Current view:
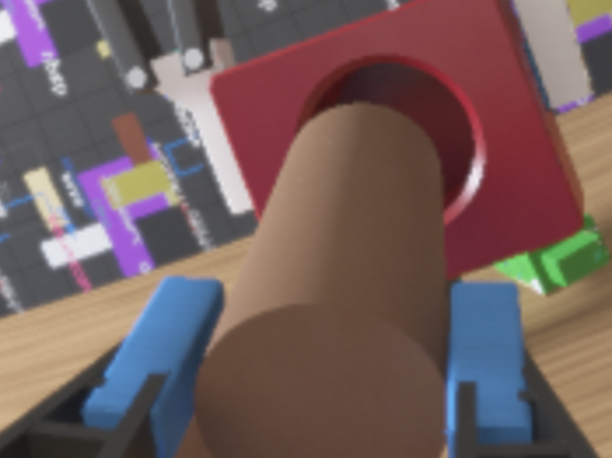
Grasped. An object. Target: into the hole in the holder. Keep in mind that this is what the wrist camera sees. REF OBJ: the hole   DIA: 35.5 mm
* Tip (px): (363, 177)
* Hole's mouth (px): (388, 148)
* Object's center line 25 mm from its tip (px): (354, 224)
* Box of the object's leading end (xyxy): [285, 103, 441, 249]
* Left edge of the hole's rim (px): (304, 145)
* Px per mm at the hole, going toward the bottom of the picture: 4.7
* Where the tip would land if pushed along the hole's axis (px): (377, 163)
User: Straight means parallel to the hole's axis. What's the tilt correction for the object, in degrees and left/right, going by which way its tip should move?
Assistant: 7.7° right
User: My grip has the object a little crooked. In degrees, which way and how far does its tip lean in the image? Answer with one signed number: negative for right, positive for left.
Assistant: 7.7°
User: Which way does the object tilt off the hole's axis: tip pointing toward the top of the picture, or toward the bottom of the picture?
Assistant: Up
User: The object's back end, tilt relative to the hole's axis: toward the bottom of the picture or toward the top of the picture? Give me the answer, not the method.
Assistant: Down
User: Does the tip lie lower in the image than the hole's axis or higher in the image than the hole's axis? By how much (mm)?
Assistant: Lower, 3.2 mm
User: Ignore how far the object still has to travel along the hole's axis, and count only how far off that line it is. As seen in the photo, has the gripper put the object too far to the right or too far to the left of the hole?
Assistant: It has put it too far to the left.
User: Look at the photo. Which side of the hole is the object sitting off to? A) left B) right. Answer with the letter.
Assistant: A
